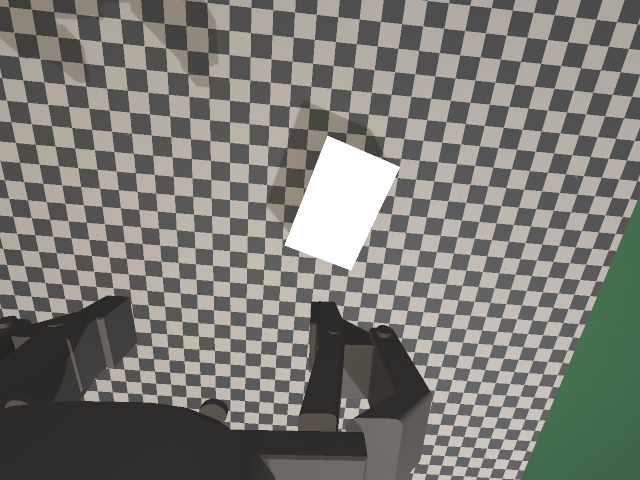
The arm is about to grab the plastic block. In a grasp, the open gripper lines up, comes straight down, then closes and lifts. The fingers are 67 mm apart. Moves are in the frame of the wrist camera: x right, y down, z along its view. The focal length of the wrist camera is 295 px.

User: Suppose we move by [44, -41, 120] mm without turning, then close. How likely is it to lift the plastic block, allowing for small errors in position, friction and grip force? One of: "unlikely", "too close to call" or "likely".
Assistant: too close to call

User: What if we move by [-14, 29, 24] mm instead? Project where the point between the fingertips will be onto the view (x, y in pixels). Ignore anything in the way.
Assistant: [210, 371]

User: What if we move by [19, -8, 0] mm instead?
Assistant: [273, 299]
